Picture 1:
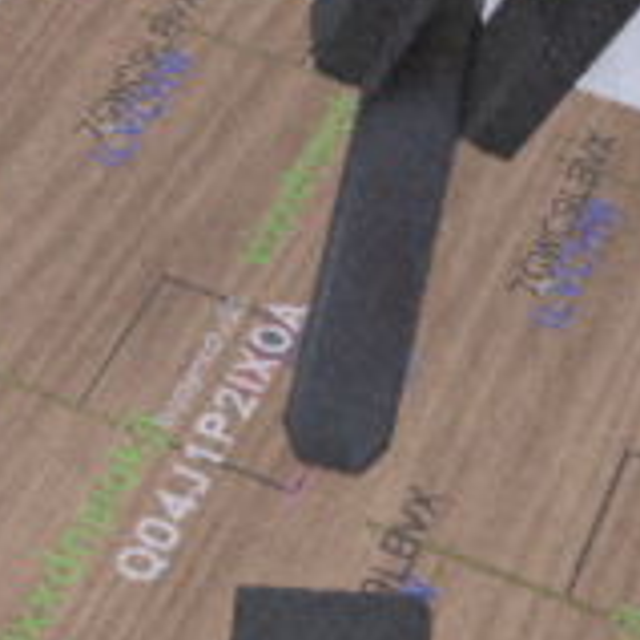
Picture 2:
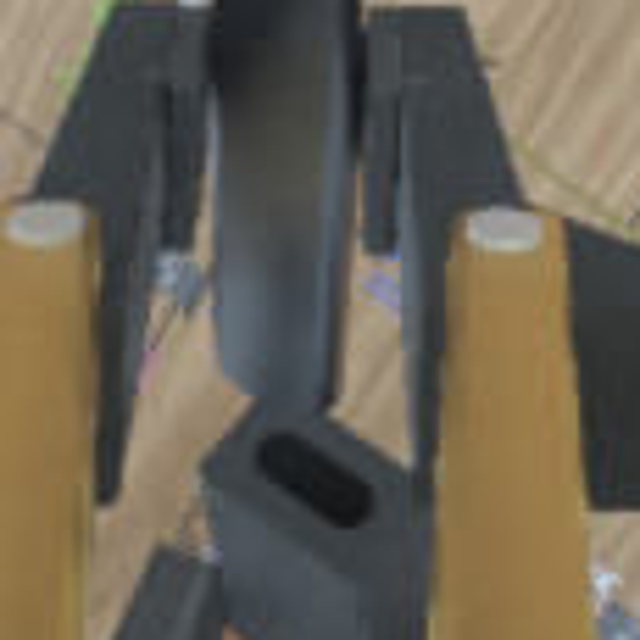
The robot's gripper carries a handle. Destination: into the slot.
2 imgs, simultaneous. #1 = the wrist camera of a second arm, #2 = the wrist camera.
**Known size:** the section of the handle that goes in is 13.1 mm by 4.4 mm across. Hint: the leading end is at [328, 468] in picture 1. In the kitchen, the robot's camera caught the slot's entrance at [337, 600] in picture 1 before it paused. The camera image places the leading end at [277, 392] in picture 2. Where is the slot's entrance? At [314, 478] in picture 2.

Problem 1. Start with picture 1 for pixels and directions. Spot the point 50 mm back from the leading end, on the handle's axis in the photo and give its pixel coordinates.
[417, 83]
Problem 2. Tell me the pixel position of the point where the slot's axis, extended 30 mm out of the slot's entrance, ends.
[359, 351]
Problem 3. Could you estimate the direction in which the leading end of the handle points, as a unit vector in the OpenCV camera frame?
[-0.21, 0.95, -0.22]
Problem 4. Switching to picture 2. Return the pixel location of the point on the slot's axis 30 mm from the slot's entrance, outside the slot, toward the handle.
[287, 313]
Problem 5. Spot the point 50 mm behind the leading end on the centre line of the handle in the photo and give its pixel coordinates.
[285, 103]
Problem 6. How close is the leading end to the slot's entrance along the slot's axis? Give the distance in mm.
15.3 mm
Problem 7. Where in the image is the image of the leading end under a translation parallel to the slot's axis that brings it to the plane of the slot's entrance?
[291, 473]
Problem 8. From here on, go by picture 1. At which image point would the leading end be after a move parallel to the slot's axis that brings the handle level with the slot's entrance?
[316, 597]
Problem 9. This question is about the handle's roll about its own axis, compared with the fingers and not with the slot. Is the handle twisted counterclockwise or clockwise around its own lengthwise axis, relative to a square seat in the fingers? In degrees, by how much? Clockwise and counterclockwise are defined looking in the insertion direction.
Clockwise, 22 degrees
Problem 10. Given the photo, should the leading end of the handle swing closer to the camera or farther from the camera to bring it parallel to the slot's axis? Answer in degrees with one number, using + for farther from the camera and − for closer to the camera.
-1
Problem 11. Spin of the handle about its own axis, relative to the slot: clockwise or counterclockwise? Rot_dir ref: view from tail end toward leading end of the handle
Counterclockwise
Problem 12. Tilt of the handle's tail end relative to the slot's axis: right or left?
Right
